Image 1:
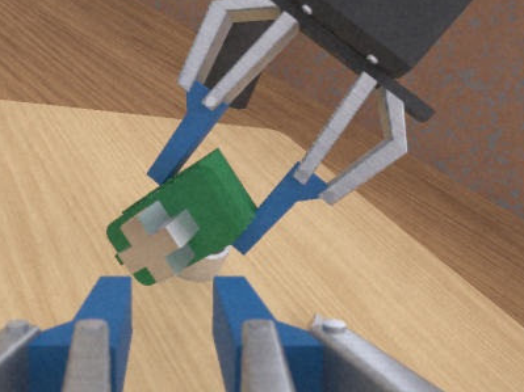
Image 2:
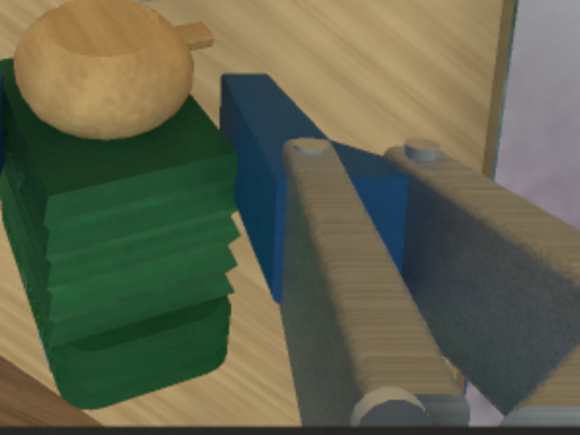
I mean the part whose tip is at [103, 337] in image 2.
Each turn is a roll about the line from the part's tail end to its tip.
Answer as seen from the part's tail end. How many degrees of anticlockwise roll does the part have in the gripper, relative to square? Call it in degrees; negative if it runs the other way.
19

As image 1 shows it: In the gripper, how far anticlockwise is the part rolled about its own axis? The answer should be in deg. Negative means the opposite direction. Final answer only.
-19

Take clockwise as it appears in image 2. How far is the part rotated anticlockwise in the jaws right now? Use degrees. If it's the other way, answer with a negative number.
19
